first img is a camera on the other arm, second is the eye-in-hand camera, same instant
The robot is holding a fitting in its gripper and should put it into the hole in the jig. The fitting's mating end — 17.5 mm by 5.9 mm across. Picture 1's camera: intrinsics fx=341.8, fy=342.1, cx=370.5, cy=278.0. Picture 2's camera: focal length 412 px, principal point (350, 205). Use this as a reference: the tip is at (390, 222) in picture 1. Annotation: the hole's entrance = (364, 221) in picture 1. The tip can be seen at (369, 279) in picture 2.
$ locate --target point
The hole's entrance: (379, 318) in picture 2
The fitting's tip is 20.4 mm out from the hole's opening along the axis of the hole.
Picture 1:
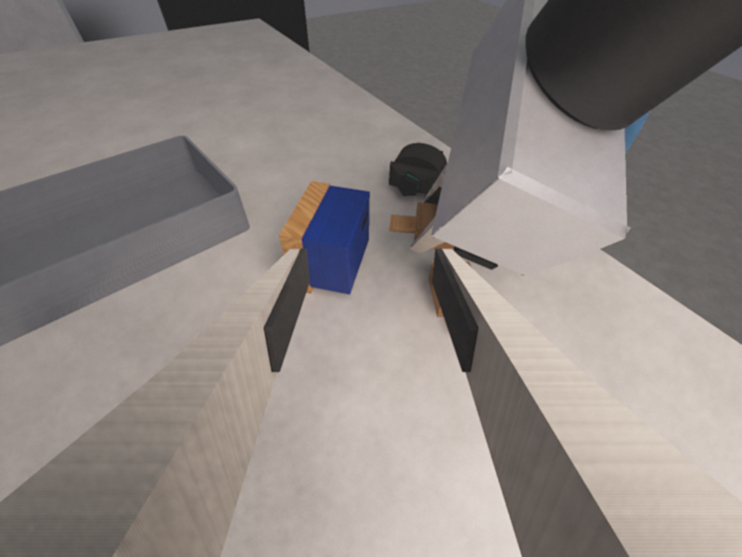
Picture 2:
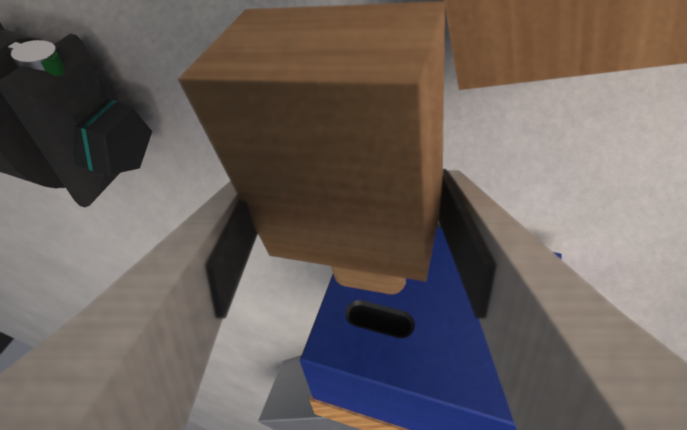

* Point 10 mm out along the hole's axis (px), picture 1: (376, 223)
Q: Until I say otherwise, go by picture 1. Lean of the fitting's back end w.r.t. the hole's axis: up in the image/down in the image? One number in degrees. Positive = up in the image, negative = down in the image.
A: 5
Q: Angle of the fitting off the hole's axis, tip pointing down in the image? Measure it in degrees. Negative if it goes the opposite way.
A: 5
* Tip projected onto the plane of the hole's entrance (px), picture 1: (365, 218)
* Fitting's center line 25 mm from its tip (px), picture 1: (421, 225)
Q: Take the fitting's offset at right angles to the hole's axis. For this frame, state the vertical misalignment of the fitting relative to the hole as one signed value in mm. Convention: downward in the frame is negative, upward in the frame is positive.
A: +2.1 mm
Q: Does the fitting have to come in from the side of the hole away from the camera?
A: Yes
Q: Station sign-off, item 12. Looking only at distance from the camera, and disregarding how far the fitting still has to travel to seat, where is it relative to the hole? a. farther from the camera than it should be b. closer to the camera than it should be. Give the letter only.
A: a
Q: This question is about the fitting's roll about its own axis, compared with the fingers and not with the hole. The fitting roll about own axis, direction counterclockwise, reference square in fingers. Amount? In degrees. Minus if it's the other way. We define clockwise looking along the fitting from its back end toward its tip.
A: -16
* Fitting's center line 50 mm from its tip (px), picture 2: (330, 105)
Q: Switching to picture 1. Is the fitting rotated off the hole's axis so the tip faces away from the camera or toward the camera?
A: Toward
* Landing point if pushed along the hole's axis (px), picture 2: (369, 317)
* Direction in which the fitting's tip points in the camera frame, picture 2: [0.15, 0.66, 0.73]
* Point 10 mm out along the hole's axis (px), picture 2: (380, 301)
